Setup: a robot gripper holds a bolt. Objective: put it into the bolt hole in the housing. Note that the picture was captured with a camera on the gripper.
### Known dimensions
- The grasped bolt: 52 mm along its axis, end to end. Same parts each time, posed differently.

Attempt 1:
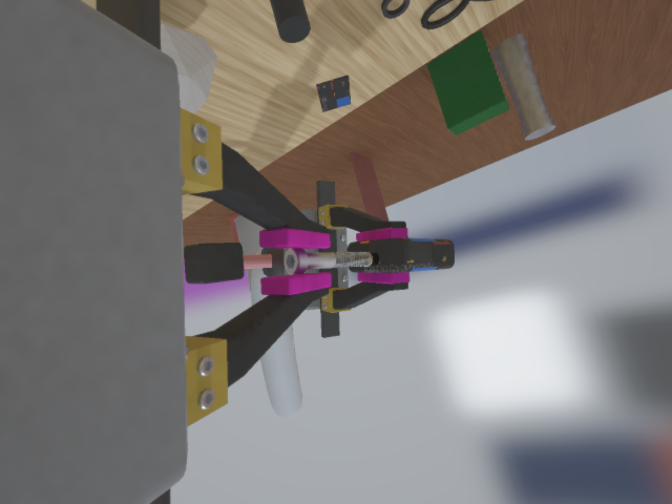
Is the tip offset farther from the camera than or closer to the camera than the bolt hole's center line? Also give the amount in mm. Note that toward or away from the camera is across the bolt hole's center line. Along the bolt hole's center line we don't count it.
0 mm
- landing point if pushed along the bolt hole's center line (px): x=373, y=258
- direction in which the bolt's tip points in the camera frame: [0.74, -0.01, 0.68]
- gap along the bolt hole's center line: 5 mm

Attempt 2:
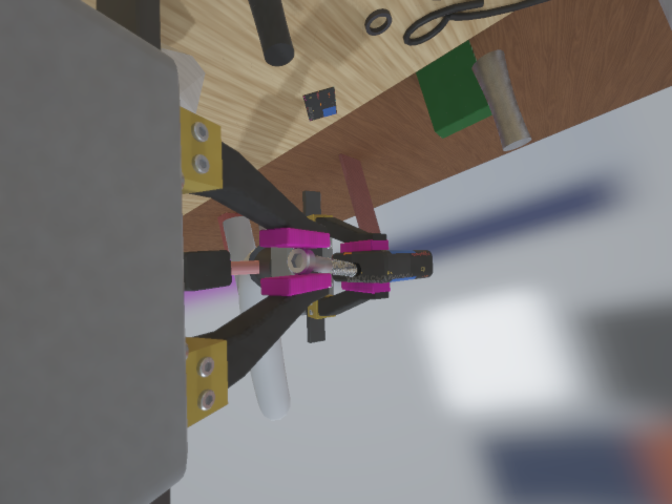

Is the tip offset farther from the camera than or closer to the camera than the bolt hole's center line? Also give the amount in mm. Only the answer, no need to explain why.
closer, 3 mm
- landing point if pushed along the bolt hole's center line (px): x=359, y=269
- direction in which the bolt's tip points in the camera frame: [0.50, 0.12, 0.86]
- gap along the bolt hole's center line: 7 mm

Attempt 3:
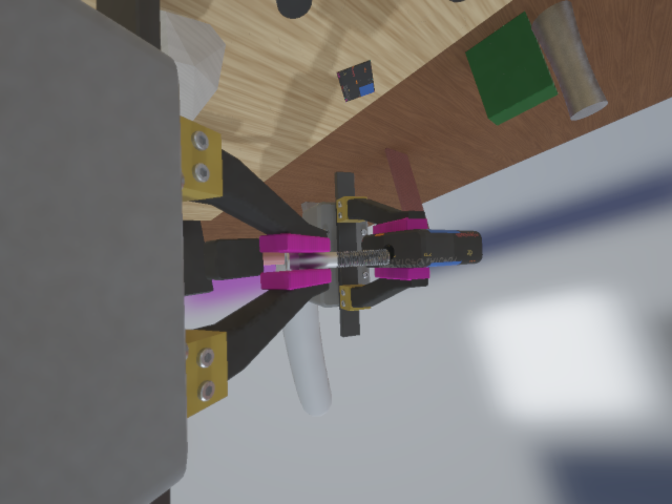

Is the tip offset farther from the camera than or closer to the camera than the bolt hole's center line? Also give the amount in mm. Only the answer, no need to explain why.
0 mm
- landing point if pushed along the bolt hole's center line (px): x=388, y=256
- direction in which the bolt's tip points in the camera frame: [0.96, -0.04, 0.28]
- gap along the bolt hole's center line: 1 mm
